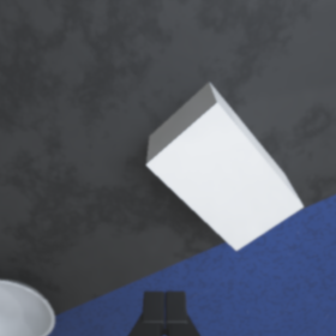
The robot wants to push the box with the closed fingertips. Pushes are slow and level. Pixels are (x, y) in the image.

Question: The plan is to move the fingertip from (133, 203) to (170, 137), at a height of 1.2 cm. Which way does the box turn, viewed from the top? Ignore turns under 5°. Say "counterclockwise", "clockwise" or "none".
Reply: clockwise
